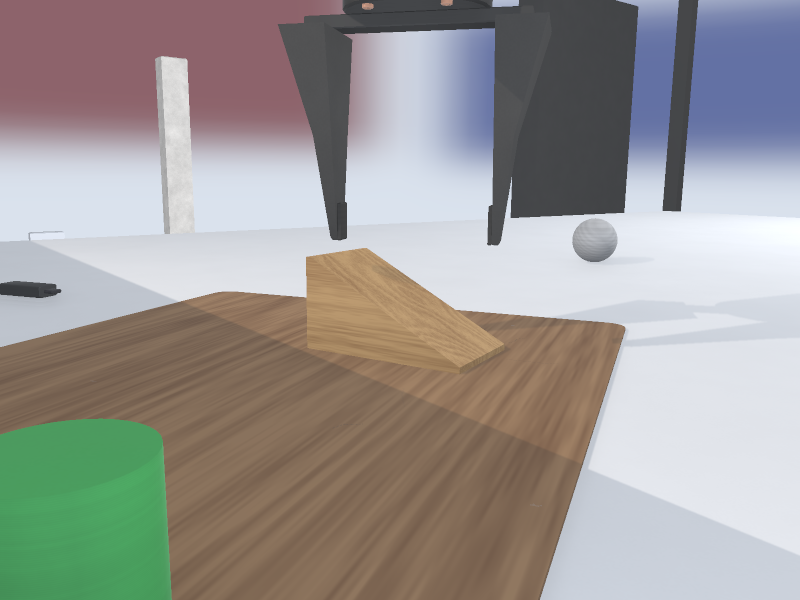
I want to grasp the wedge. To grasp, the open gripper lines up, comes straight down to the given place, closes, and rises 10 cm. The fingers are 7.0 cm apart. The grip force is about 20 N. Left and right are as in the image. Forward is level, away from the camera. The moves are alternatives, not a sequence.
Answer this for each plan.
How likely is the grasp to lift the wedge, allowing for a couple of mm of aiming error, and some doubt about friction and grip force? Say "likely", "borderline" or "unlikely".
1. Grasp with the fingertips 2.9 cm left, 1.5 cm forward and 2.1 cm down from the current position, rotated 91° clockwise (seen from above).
borderline
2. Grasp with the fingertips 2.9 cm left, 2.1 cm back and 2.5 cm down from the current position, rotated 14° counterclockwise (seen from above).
unlikely
